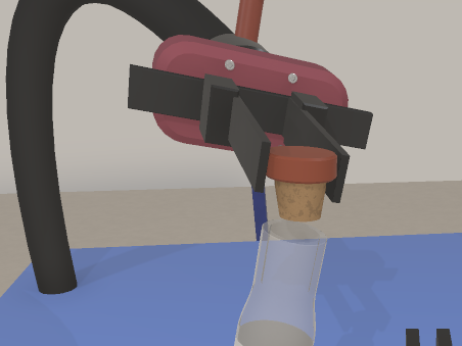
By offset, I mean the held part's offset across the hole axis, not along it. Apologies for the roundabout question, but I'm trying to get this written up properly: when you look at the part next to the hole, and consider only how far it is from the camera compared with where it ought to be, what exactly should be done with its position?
Move it farther from the camera
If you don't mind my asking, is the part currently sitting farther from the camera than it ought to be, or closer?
closer
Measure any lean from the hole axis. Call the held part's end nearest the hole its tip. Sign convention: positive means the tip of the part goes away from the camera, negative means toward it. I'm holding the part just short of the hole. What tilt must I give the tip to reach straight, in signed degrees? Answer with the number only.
3
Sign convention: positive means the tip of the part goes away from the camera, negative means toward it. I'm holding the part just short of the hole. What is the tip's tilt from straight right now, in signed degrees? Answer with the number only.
-3
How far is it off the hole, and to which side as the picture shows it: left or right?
0.9 mm to the right
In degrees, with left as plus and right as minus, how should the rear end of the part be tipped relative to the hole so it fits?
-10°
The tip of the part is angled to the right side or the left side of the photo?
It is angled to the right side.
